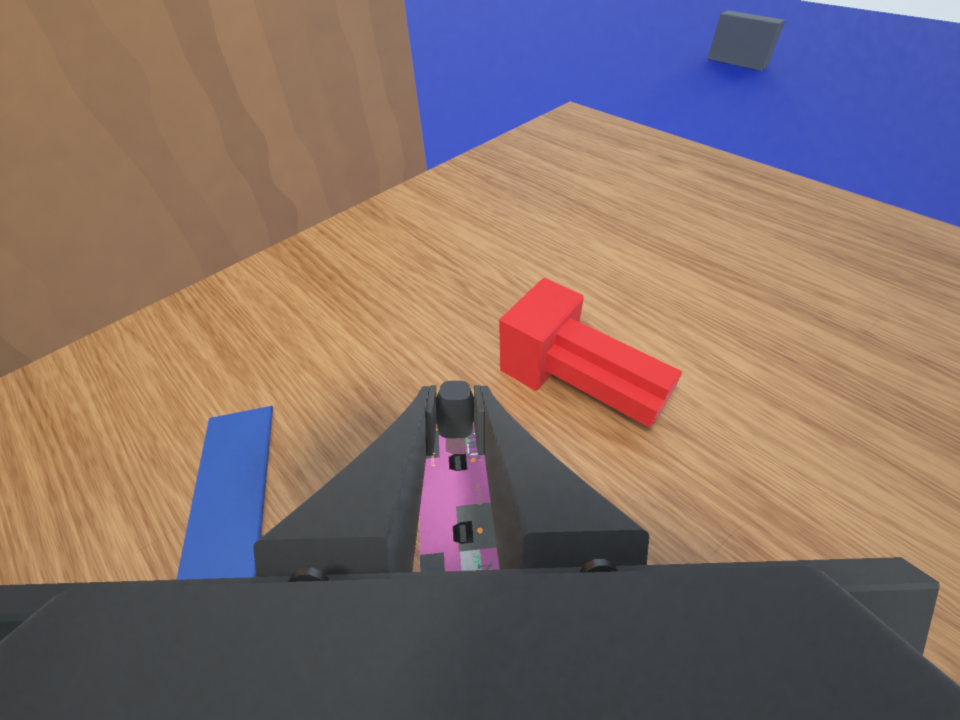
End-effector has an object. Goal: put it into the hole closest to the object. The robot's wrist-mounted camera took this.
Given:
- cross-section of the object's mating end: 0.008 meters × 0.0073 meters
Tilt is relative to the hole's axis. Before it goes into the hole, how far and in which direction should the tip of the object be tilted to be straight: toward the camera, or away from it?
4° away from the camera
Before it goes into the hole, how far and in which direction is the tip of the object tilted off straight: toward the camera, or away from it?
4° toward the camera
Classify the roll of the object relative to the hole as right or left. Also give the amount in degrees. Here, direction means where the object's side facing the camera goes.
left, 3°
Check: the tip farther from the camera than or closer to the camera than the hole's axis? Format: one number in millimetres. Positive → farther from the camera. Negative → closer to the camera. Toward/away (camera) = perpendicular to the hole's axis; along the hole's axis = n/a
-5.3
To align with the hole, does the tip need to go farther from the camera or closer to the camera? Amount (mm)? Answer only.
farther, 5.3 mm
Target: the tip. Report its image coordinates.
(455, 445)
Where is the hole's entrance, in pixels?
(457, 462)
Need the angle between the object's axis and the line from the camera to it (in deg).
34°
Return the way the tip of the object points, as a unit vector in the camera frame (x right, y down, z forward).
[-0.03, 0.71, 0.71]
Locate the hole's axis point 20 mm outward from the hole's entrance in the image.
(453, 437)
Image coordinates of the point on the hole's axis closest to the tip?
(453, 433)
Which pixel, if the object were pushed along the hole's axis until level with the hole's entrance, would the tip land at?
(460, 473)
